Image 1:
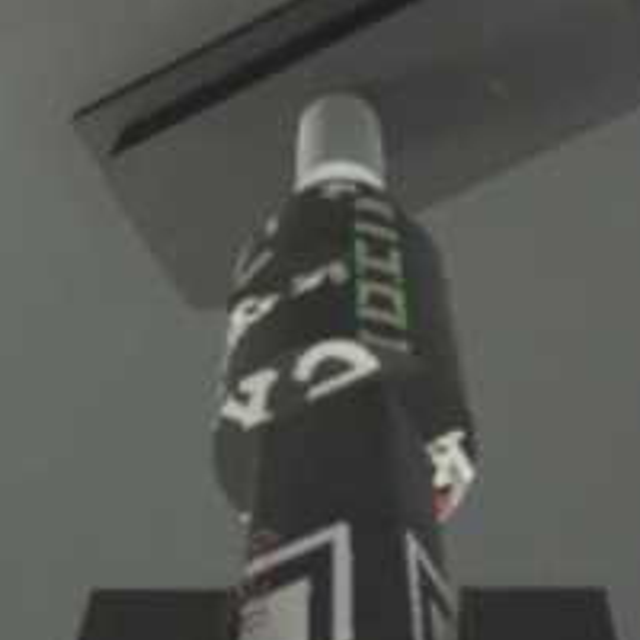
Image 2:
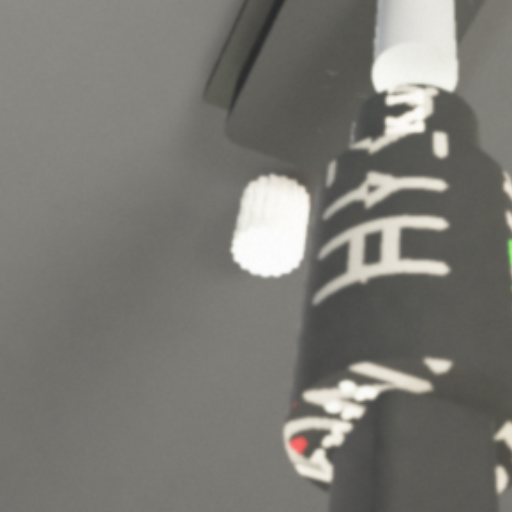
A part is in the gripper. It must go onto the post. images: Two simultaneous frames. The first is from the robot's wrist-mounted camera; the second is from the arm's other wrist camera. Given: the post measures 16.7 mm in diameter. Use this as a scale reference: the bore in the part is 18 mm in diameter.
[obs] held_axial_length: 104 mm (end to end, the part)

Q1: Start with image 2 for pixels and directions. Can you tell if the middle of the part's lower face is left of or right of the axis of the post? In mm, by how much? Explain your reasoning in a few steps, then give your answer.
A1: Leading end at [416, 132], post at [414, 76]
Gap along the axis ≈ 16.2 mm
Pushed straight on, it lands at [416, 78]
Its miss has a component of 1.9 px right
Scale that way ≈ 5.0 px/mm
Offset = 1.9 / 5.0 = 0.4 mm
=> right, 0.4 mm
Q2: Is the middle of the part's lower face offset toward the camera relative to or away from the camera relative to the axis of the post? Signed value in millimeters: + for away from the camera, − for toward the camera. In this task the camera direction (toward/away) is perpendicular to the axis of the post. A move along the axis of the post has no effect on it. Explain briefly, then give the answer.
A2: Image 2: leading end at [416, 132], post at [414, 76]
Image 1: leading end at [341, 239], post at [340, 203]
Let g be the gap along the axis, d the offset away from image 2's camera, and s the offset to the right in image 2
s ≈ 0.4 mm
In image 2 it looks 10.4 mm out along the axis: 0.62 g + 0.79 d = 10.4
In image 1 it looks 6.2 mm out along the axis: 0.42 g - 0.72 d - 0.56 s = 6.2
Solving: g = 16.1 mm, d = 0.5 mm
=> 0.5
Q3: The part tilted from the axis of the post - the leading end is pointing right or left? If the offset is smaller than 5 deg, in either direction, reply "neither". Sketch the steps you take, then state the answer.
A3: Leading end at [416, 132]
50 mm back along its center line: [413, 366]
If it were straight, that would be at [413, 365]
The difference has a component of 0.7 px left
At about 6.99 px/mm, that's 0.7 / 6.99 = 0.1 mm
Its rear end leans asin(0.1 / 50) = 0° that way
=> neither
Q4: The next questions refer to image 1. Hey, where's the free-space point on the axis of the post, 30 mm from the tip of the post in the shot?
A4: [341, 280]
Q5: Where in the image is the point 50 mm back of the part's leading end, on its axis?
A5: [344, 402]
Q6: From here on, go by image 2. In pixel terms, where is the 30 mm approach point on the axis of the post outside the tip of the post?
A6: [413, 182]
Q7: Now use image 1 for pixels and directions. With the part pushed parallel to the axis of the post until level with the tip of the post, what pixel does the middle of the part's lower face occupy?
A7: [340, 200]
